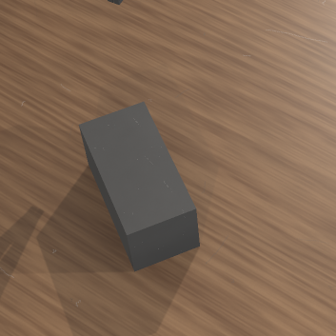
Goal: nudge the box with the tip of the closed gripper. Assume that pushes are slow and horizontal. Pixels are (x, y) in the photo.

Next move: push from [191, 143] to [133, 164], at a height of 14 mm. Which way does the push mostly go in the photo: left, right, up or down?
left

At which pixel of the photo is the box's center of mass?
[139, 185]

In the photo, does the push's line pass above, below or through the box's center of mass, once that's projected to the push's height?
Above it

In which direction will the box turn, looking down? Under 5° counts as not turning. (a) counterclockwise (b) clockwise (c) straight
a
